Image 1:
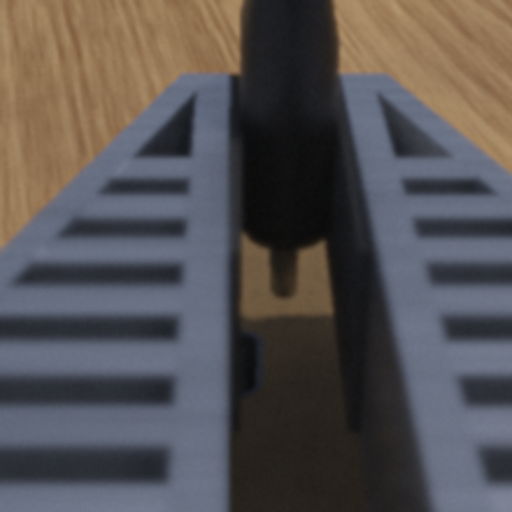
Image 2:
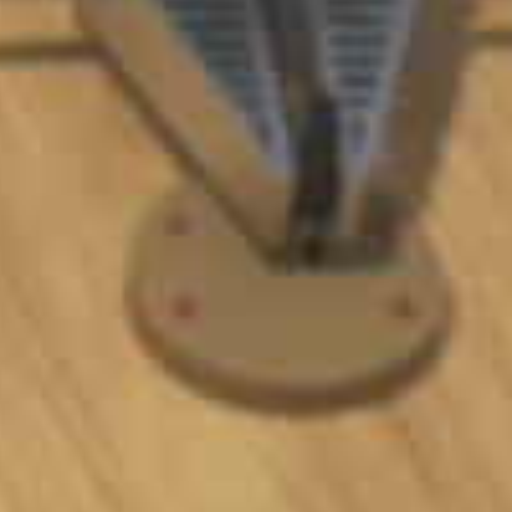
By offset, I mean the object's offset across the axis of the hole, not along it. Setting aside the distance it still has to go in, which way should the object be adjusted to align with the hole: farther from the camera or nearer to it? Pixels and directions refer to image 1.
Nearer
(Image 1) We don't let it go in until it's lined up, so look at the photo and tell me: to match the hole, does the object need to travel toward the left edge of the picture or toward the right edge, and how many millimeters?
Toward the left edge, 3.7 mm
